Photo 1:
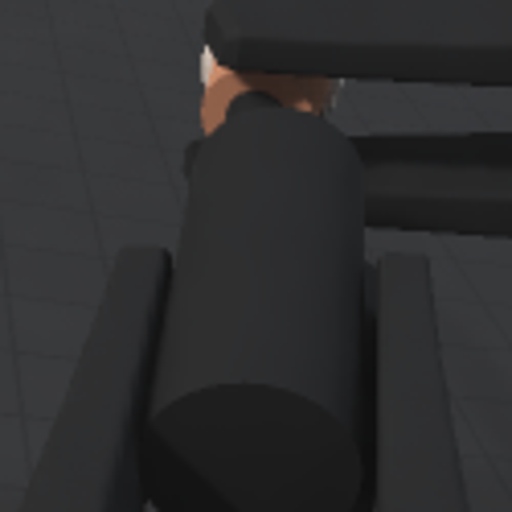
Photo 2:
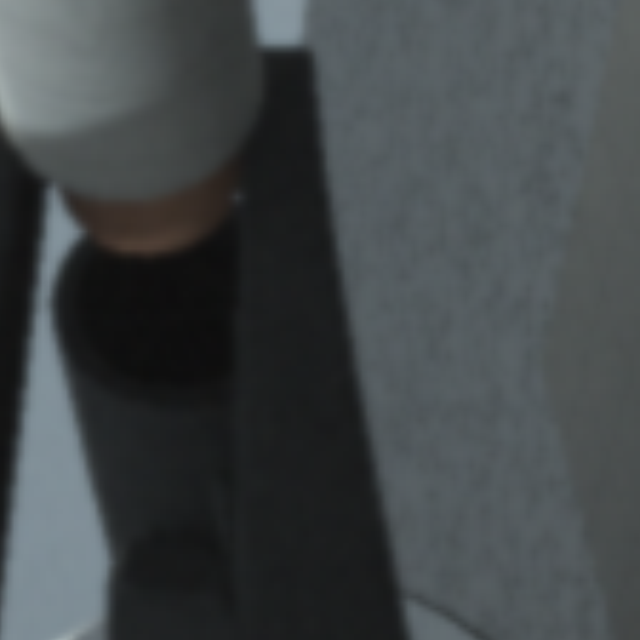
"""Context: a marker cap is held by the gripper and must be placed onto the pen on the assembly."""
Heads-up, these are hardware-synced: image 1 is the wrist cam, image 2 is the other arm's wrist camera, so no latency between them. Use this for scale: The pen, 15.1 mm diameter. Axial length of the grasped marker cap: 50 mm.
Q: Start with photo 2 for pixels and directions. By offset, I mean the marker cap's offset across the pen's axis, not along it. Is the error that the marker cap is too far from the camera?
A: No
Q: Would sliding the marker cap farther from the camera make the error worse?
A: No
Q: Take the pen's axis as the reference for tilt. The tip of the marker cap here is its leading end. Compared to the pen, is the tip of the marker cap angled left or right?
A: Right.
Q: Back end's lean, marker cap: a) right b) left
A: b
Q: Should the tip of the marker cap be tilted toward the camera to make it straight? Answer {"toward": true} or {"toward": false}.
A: {"toward": true}
